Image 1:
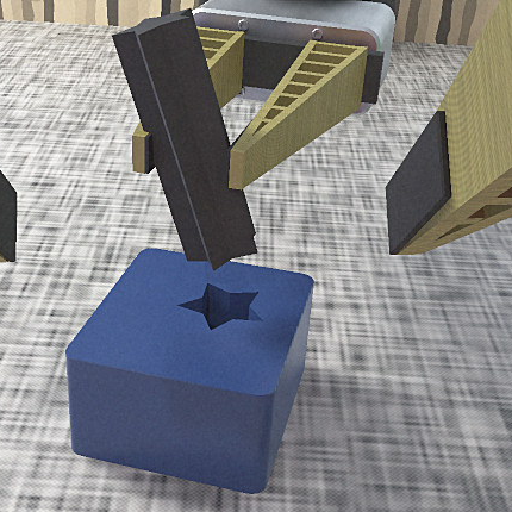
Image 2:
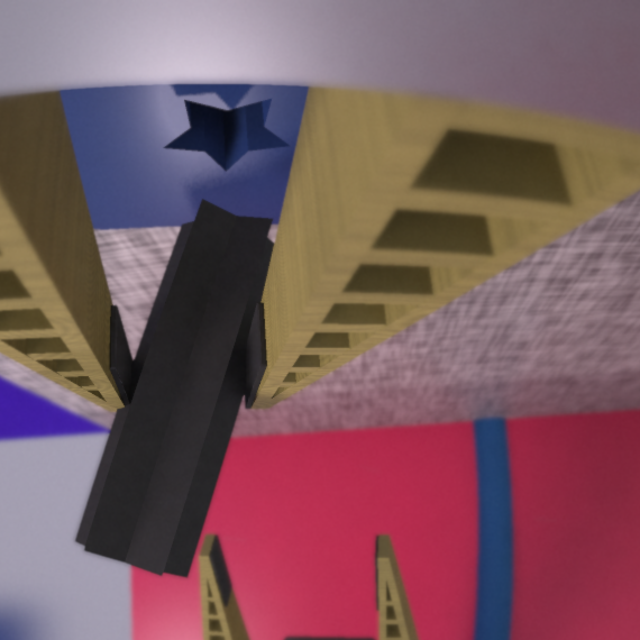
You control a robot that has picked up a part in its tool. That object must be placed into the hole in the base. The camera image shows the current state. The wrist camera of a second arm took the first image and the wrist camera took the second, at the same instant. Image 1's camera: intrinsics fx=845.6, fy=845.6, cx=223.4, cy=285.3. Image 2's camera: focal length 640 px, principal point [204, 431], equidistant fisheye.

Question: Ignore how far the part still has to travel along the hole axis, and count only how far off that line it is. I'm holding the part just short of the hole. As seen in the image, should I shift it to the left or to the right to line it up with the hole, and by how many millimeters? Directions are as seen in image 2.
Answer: To the left, 1 mm
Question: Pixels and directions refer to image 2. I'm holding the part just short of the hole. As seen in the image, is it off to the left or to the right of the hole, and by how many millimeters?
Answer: To the right, 1 mm
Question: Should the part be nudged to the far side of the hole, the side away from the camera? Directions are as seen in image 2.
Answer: No
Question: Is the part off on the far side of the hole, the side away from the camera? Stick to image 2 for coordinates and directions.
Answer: Yes
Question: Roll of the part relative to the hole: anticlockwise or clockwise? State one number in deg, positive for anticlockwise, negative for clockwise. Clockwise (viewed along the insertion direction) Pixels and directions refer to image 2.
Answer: -2
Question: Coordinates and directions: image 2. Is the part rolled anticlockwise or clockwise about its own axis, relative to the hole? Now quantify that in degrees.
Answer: 2° clockwise
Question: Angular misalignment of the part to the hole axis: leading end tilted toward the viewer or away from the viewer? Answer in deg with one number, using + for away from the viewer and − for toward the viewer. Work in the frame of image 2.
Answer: -1
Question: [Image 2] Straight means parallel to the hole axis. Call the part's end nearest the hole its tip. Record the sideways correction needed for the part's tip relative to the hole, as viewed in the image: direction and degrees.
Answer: Left, 19°
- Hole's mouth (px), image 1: [223, 305]
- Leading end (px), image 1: [225, 251]
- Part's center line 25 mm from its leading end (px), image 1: [206, 188]
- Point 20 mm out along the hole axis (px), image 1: [225, 260]
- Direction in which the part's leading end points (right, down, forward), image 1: [0.27, 0.85, 0.45]
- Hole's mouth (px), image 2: [227, 133]
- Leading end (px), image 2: [234, 230]
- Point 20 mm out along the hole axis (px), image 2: [230, 197]
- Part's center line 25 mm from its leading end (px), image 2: [205, 320]
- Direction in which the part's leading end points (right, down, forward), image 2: [0.29, -0.94, 0.15]
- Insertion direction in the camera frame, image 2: [-0.02, -0.98, 0.19]
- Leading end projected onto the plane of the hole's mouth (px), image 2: [230, 145]
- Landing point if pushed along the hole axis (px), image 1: [222, 313]
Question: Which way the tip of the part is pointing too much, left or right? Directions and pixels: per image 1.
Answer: It points too much to the right.
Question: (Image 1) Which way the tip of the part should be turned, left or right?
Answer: It should be turned to the left.
